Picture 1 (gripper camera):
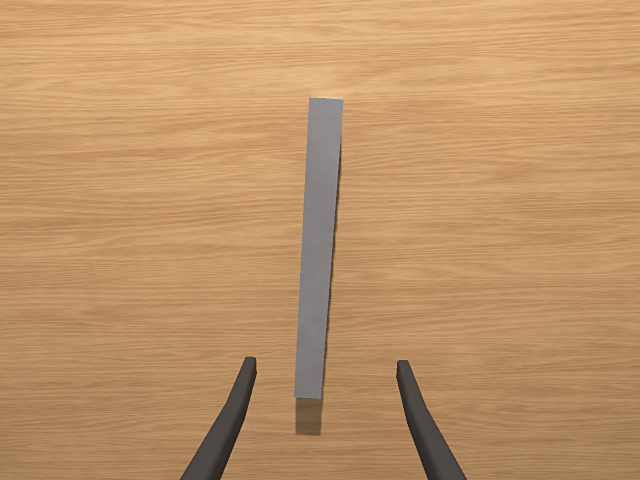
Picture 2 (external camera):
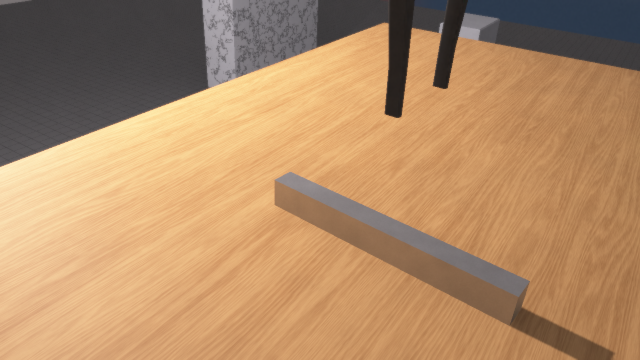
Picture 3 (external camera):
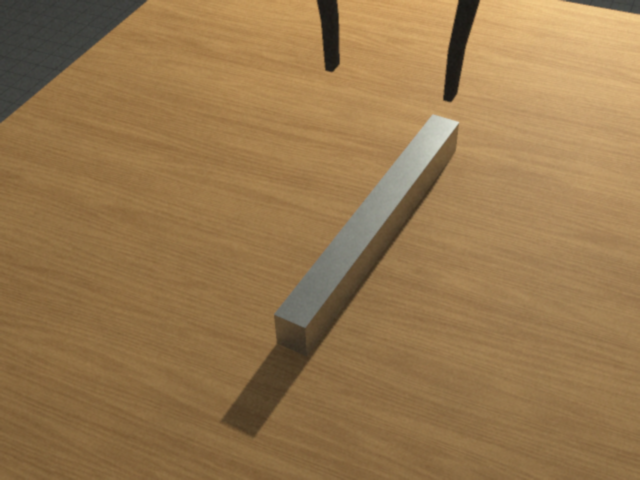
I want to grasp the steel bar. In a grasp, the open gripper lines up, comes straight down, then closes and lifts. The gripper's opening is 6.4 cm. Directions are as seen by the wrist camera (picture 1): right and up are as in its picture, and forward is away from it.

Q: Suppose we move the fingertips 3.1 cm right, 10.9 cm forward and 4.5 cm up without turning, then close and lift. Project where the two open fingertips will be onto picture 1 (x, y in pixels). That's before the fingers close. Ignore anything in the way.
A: (323, 258) and (413, 260)

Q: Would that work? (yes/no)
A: no

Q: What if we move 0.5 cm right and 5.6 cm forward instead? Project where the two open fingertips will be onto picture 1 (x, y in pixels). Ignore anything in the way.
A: (278, 338) and (387, 340)

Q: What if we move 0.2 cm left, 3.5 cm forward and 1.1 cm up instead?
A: (262, 327) and (381, 329)
